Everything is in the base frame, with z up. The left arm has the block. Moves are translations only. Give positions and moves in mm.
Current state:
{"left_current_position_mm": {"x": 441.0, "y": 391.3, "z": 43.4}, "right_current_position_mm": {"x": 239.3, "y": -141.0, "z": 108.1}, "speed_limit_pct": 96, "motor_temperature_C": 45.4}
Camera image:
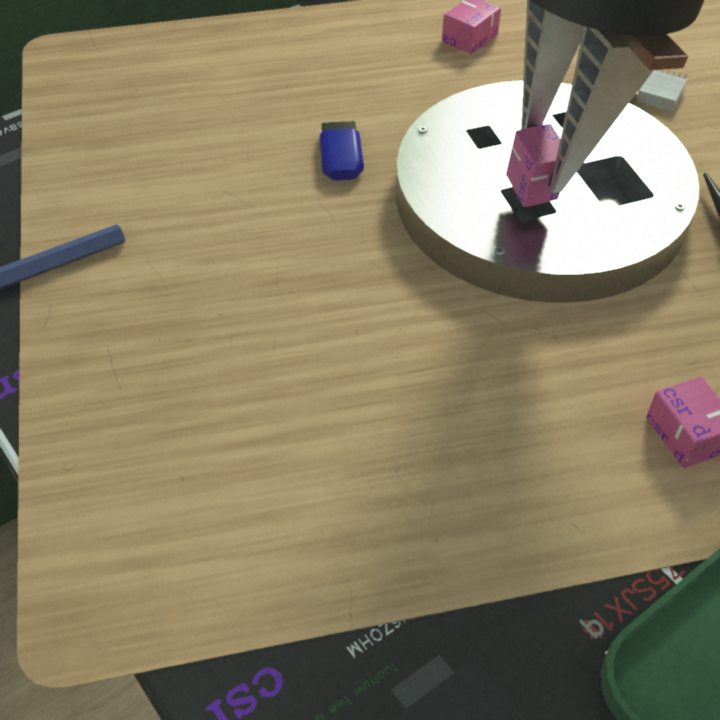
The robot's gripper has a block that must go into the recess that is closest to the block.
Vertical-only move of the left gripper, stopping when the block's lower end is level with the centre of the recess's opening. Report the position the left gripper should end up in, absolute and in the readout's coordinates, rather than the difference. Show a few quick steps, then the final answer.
Now at {"x": 441.0, "y": 391.3, "z": 43.4}
Move by {"x": 0.0, "y": 0.0, "z": -10.3}
x: 441.0 + 0.0 = 441.0
y: 391.3 + 0.0 = 391.3
z: 43.4 - 10.3 = 33.1
Answer: {"x": 441.0, "y": 391.3, "z": 33.1}

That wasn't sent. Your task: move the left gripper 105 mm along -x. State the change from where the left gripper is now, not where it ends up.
{"x": -105.0, "y": 0.0, "z": 0.0}
